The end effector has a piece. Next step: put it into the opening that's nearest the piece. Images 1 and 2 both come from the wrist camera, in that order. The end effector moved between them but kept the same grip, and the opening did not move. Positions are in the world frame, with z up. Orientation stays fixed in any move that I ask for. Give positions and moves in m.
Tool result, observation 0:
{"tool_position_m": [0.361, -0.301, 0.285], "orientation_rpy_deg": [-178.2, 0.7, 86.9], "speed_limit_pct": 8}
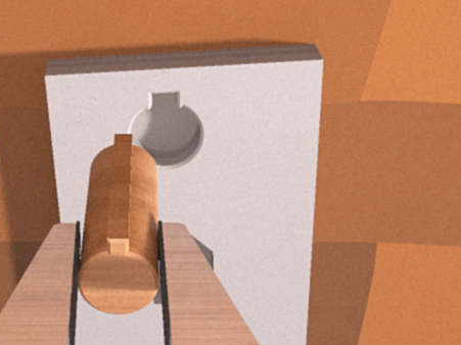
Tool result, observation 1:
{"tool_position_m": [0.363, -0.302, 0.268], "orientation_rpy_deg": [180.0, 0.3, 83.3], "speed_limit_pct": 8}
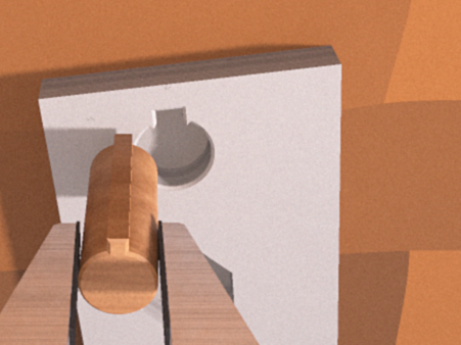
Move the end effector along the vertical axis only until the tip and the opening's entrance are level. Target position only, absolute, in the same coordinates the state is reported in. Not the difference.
[0.363, -0.302, 0.266]
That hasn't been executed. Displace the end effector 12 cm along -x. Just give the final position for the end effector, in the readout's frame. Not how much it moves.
[0.243, -0.302, 0.268]
